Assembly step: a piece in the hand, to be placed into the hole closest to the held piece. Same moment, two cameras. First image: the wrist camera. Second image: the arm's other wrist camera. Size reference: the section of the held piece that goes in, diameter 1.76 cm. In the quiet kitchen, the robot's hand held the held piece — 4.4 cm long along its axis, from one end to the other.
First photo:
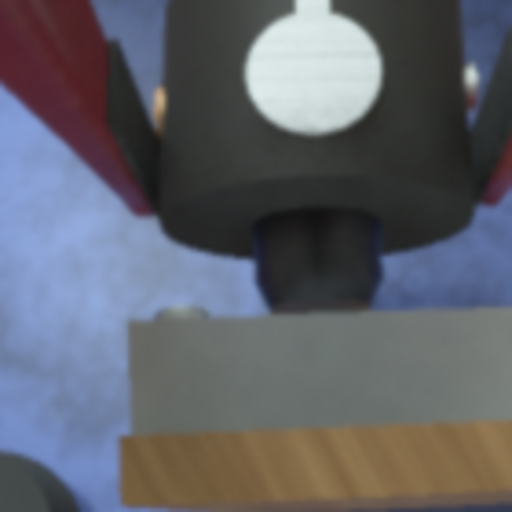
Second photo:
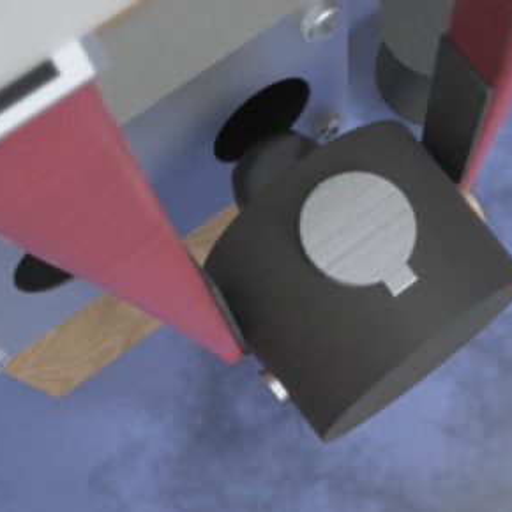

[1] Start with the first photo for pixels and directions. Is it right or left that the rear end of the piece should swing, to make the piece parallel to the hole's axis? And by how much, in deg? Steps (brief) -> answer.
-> Leading end at (319, 309)
30 mm back along its center line: (314, 102)
If it were straight, that would be at (314, 102)
The difference has a component of 0.0 px right
At about 7.07 px/mm, that's 0.0 / 7.07 = 0.0 mm
Its rear end leans asin(0.0 / 30) = 0° that way
So: 0°
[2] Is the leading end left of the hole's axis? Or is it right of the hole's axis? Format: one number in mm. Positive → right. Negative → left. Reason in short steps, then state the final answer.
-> Leading end at (319, 309), hole at (293, 349)
Gap along the axis ≈ 5.3 mm
Pushed straight in, it lands at (321, 348)
Its miss has a component of 27.2 px right
Scale that way ≈ 7.45 px/mm
Offset = 27.2 / 7.45 = 3.7 mm
So: 3.7
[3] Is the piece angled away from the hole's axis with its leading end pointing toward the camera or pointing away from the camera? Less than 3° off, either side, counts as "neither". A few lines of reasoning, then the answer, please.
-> Leading end at (319, 309)
30 mm back along its center line: (314, 102)
If it were straight, that would be at (314, 102)
The difference has a component of 0.0 px toward the camera
At about 2.66 px/mm, that's 0.0 / 2.66 = 0.0 mm
Its rear end leans asin(0.0 / 30) = 0° that way
So: neither
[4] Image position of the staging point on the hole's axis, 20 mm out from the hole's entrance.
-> (290, 205)
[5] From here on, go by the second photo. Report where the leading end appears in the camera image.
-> (264, 158)
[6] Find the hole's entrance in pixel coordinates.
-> (262, 121)
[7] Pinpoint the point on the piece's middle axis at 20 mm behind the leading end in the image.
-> (338, 251)
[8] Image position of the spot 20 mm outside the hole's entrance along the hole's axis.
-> (336, 213)
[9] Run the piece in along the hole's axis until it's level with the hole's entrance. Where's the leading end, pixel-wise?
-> (245, 133)
